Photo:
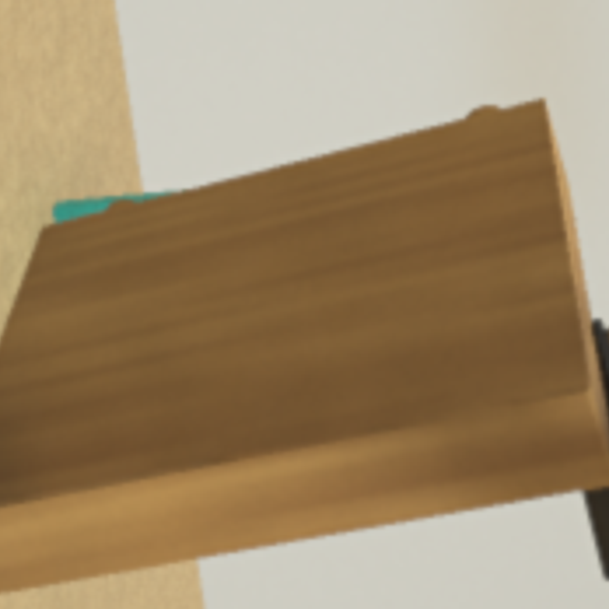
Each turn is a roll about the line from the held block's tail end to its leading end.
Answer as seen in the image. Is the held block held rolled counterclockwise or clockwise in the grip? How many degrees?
Counterclockwise, 20°

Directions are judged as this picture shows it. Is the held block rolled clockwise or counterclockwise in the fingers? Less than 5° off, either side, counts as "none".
Counterclockwise

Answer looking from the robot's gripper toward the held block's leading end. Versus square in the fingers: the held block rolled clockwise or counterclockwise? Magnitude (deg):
Counterclockwise, 20°

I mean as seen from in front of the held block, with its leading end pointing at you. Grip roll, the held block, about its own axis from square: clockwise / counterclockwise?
Clockwise

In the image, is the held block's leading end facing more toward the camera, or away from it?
Away
